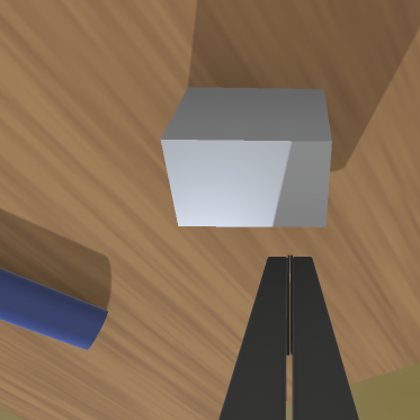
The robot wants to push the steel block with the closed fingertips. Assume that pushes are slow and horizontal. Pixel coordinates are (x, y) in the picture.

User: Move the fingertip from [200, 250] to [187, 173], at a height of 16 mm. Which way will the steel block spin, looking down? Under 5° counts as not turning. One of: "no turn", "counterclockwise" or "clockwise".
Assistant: clockwise
